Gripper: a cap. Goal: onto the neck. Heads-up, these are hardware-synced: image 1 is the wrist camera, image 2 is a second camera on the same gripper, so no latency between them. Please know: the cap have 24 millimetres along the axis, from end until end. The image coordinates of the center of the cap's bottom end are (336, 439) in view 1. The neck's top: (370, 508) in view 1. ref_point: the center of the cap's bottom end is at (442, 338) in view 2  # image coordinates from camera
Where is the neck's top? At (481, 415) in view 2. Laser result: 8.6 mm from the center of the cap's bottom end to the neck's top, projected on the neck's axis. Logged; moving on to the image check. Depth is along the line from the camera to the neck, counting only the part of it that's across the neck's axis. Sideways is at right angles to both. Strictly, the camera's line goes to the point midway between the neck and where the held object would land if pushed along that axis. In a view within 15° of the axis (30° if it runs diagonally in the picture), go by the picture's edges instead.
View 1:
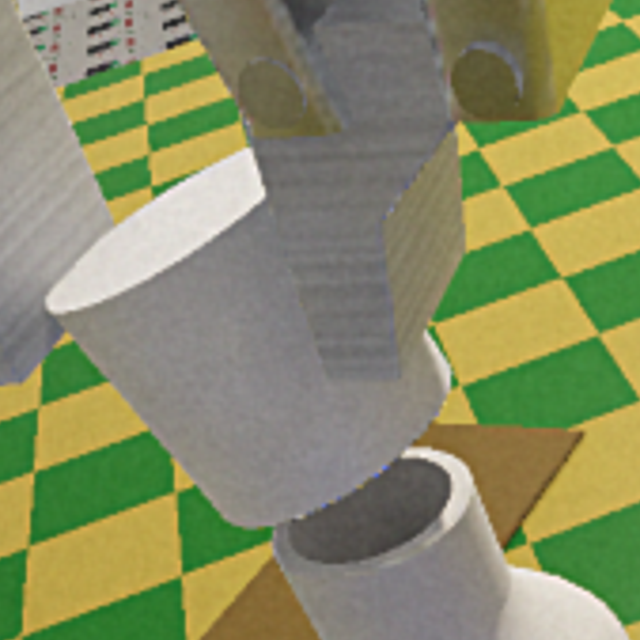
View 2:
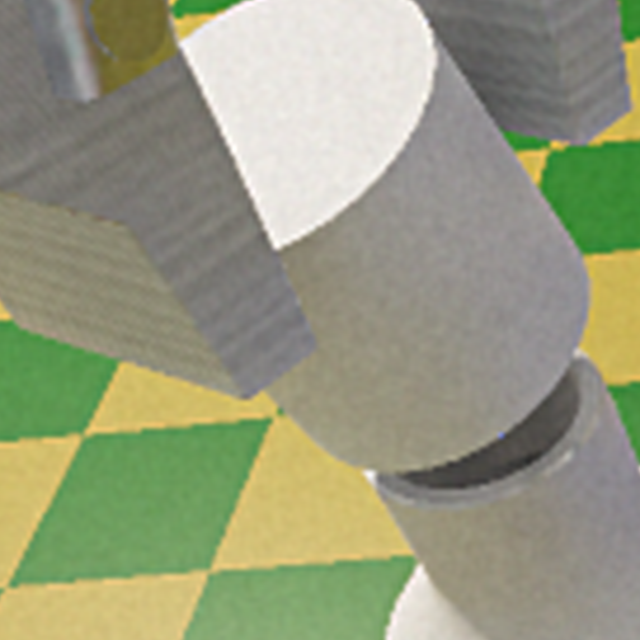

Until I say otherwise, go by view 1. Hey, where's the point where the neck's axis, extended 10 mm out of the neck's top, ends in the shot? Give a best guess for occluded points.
(331, 427)
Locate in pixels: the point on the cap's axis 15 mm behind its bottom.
(241, 310)
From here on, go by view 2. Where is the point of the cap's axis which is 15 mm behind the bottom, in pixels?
(337, 210)
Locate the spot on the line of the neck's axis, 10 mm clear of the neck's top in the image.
(435, 324)
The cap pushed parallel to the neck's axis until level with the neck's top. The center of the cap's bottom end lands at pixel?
(481, 415)
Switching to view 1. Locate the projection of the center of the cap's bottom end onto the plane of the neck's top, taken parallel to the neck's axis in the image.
(369, 508)
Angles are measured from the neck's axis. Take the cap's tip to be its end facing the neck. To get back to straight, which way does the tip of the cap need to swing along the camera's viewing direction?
Away from the camera
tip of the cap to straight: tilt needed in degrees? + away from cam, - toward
+7°
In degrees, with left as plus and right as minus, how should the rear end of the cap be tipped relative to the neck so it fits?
-10°
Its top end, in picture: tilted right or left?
left
